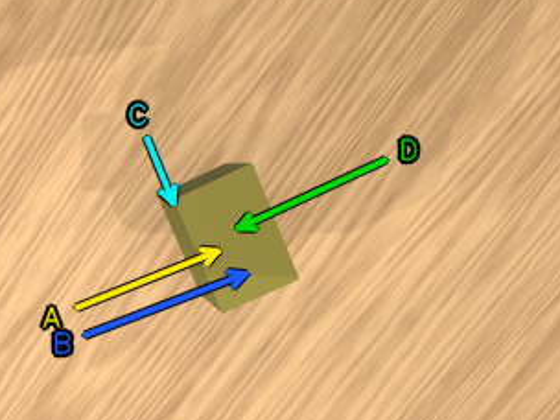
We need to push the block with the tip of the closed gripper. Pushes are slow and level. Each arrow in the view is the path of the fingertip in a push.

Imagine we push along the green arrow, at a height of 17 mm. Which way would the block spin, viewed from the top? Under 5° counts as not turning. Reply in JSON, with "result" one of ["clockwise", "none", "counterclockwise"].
{"result": "none"}
